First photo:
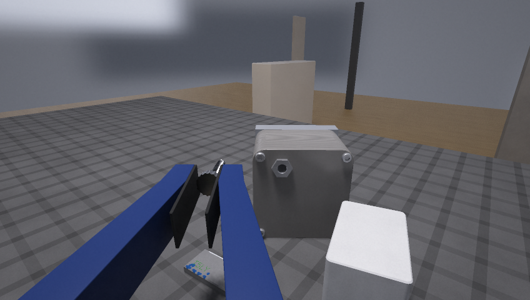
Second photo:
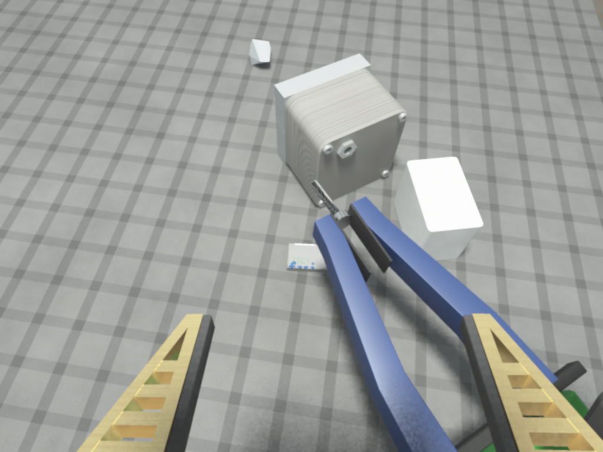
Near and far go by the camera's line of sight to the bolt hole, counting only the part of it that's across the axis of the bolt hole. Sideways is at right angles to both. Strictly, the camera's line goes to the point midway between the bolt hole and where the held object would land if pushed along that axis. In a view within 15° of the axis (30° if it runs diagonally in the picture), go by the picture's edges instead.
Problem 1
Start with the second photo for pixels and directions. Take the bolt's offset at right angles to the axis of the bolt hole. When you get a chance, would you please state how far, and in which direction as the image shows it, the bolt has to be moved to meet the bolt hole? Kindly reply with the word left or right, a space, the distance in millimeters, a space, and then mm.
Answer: right 28.3 mm
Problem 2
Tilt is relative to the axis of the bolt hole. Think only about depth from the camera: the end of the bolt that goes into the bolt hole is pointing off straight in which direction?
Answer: Away from the camera
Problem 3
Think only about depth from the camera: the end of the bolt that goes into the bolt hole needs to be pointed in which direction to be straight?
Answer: Toward the camera
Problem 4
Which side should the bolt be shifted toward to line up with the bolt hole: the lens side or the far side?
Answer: the far side
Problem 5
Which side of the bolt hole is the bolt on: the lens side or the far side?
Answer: the lens side
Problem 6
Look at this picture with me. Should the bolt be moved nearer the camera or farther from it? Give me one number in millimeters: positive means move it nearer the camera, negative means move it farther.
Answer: -27.1 mm
